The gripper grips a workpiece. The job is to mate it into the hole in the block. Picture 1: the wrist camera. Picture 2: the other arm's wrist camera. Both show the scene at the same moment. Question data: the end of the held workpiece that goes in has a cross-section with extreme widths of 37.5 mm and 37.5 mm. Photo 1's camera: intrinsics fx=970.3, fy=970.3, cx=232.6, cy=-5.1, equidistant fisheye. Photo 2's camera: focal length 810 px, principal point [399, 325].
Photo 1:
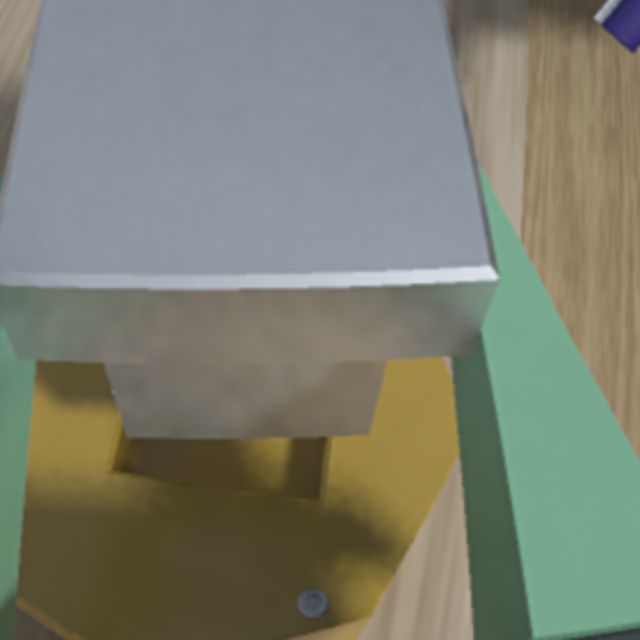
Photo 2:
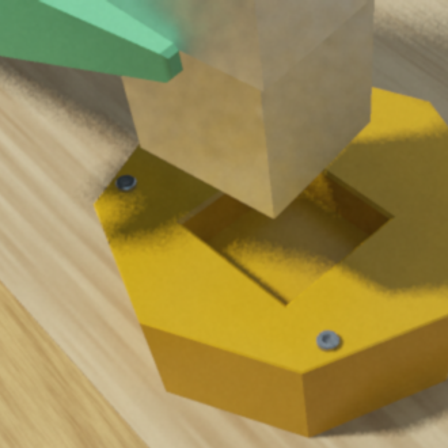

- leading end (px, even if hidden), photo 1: [247, 337]
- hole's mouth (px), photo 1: [230, 393]
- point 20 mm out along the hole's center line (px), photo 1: [228, 347]
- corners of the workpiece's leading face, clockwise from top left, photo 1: [148, 250], [346, 248], [360, 431], [136, 433]
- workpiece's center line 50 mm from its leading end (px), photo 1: [242, 151]
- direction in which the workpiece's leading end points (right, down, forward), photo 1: [0.03, 0.74, 0.67]
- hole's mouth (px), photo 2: [286, 219]
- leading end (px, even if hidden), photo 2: [259, 138]
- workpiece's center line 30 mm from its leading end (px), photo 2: [246, 26]
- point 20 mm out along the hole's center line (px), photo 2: [280, 164]
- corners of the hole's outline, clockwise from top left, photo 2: [181, 221], [287, 146], [390, 216], [286, 303]
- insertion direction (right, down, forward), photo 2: [-0.04, 0.56, 0.83]
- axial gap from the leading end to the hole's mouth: 29.4 mm
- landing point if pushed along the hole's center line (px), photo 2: [270, 222]
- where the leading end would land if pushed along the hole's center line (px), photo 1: [248, 406]
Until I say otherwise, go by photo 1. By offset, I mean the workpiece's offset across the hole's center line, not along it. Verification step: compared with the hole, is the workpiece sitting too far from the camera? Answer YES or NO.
NO
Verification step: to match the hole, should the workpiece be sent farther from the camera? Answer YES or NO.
YES
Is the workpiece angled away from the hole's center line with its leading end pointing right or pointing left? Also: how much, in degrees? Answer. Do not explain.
right, 1°
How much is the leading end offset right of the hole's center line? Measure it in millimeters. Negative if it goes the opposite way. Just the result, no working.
3.4
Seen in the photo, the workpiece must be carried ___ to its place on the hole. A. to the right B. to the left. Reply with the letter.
B
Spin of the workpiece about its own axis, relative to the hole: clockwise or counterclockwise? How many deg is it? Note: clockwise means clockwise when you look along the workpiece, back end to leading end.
counterclockwise, 9°
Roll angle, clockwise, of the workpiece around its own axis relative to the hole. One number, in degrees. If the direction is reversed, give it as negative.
-9
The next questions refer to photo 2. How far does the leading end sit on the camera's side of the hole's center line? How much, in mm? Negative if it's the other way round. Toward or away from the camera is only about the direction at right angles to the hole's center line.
0.6
